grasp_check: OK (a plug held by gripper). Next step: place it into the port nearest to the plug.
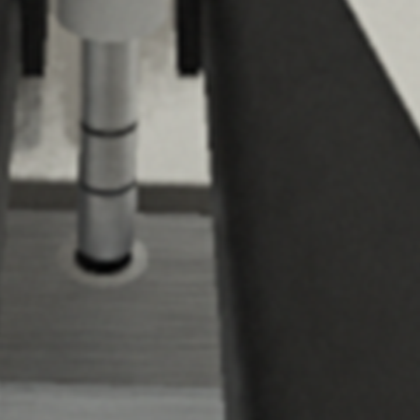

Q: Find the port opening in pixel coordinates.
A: (102, 257)
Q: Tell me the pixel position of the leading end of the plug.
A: (105, 247)
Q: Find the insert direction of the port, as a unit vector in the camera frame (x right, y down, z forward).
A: [-0.03, 0.90, 0.44]
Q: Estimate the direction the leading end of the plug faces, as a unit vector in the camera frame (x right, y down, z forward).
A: [-0.02, 0.90, 0.44]
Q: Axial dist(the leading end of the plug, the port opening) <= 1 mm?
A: no
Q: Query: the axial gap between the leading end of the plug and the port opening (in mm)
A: 5.7
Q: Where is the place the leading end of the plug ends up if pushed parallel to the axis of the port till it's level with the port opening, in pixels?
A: (104, 288)
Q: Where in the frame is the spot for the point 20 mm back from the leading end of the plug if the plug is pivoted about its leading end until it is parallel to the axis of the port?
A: (109, 94)
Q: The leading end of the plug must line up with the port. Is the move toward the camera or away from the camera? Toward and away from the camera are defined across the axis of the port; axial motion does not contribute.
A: away
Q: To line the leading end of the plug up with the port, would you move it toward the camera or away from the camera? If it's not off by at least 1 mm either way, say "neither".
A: away
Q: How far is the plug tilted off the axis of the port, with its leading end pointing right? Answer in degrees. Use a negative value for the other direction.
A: 0
